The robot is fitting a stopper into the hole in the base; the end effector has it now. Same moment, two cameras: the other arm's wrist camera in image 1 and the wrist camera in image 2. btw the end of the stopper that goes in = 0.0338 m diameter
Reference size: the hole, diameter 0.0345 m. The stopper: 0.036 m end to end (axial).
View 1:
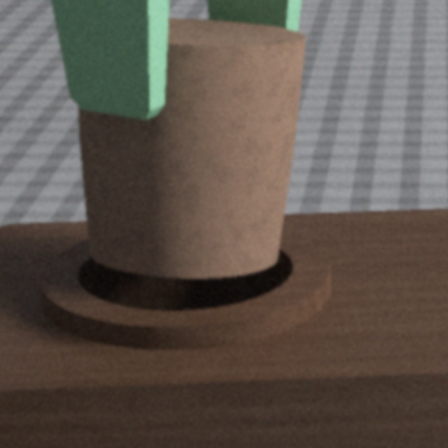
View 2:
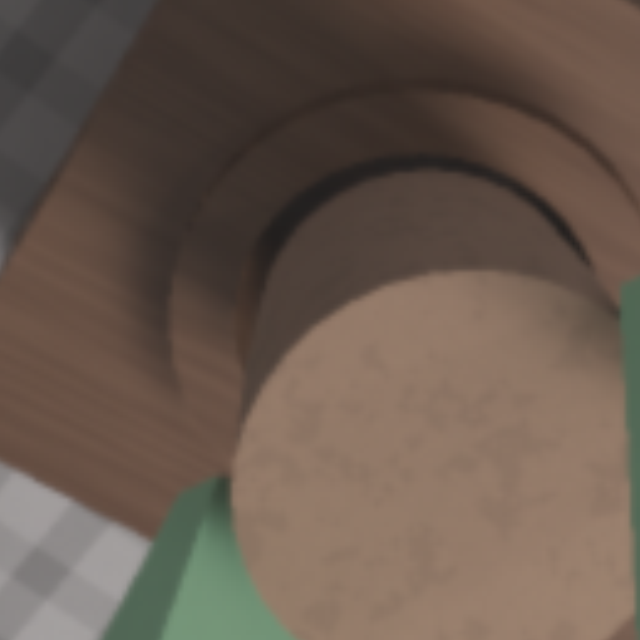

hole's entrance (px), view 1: [185, 269]
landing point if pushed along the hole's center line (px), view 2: [424, 316]
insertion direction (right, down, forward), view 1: [0.02, 0.93, 0.37]
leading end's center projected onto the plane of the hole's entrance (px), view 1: [184, 266]

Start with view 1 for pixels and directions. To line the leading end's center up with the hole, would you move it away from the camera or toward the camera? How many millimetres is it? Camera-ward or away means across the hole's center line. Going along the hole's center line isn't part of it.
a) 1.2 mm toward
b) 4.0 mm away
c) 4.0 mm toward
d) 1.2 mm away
a

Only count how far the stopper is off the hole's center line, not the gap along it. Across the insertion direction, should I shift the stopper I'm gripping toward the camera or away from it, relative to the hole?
I should shift it toward the camera.
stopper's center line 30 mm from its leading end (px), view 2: [457, 458]

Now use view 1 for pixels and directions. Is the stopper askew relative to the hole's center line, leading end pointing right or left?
left

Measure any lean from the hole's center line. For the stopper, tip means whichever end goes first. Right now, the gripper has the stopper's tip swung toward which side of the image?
Left
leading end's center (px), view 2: [423, 326]
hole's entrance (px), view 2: [419, 327]
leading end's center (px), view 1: [183, 253]
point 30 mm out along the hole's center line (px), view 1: [176, 87]

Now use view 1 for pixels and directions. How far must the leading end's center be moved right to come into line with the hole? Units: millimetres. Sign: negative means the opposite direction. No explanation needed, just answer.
0.2

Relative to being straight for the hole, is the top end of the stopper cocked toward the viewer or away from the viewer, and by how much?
Away from the viewer, 6°

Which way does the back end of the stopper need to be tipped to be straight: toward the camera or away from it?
The back end needs to be tipped toward the camera.
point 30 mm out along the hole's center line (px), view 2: [406, 479]
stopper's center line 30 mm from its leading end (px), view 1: [189, 67]

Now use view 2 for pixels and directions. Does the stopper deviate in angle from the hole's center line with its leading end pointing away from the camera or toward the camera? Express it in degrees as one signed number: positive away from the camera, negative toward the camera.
4
